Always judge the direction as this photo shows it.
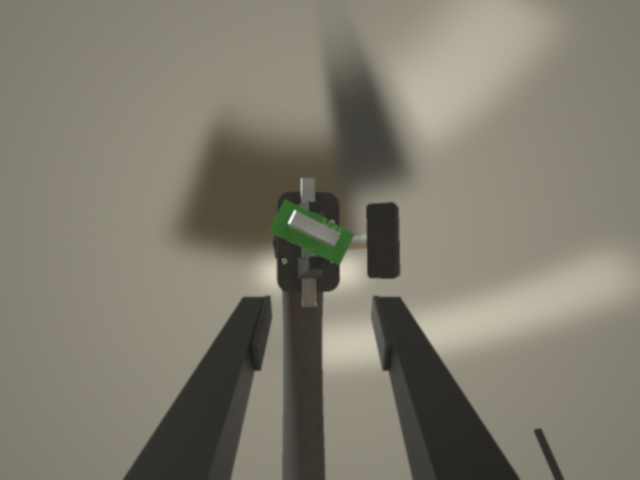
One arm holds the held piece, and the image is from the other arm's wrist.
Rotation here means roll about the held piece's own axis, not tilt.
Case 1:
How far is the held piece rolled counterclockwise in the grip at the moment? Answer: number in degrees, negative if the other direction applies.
-26.8
